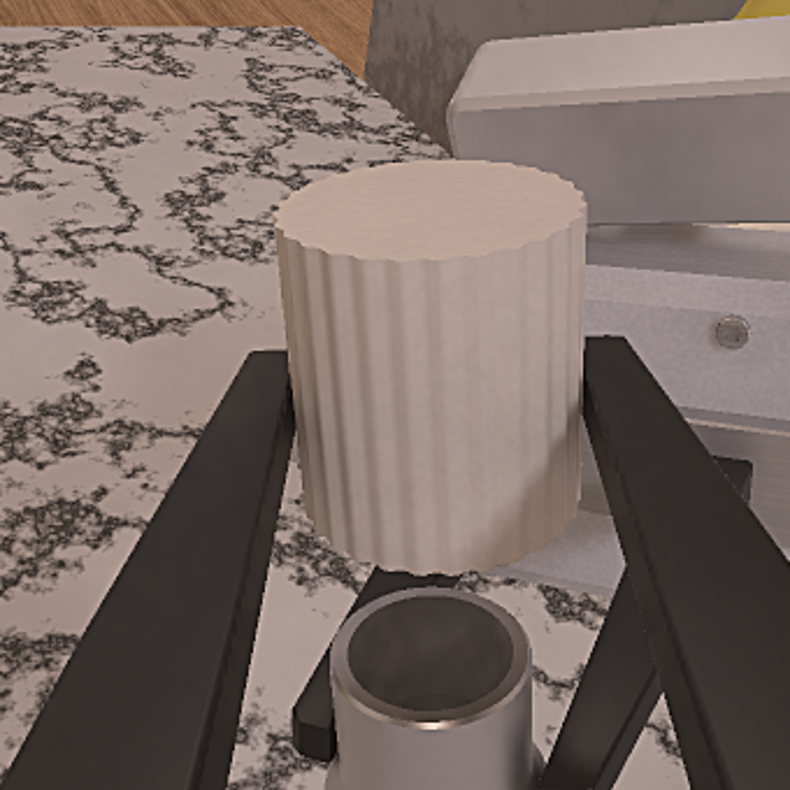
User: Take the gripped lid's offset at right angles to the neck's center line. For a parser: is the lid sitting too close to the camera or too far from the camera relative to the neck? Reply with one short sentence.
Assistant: It is too far from the camera.

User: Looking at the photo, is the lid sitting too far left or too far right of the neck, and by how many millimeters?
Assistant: Too far right, 1.7 mm

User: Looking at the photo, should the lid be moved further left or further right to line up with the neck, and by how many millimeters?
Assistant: Further left, 1.7 mm

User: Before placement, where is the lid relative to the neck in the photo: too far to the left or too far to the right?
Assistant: It's too far to the right.
